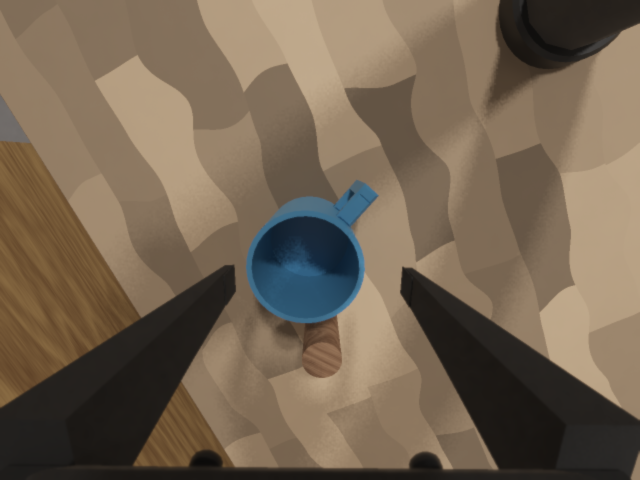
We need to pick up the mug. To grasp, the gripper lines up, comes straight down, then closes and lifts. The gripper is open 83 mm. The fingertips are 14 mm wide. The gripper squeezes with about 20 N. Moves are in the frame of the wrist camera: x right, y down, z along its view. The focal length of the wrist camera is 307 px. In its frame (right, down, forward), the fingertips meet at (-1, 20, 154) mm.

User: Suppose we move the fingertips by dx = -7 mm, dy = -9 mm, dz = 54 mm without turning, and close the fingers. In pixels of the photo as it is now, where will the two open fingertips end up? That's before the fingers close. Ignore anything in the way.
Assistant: (246, 254) and (369, 256)

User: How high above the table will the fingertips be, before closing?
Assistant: 69 mm

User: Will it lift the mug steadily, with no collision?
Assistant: Yes.
